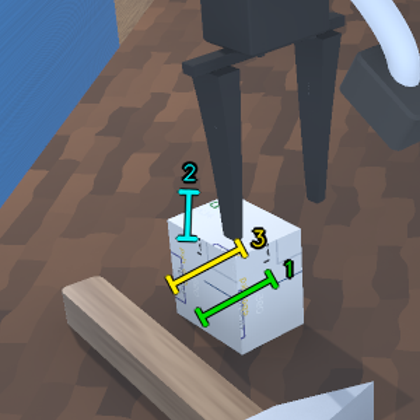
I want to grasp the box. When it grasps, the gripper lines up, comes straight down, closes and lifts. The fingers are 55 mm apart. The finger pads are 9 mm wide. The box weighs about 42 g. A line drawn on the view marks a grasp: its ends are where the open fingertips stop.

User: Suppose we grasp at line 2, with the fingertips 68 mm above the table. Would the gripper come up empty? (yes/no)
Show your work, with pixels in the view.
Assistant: Open fingertips: (188, 192) and (187, 238)
Way in: clear.
Between the pads: nothing. They close 6 mm short of it.
Answer: yes
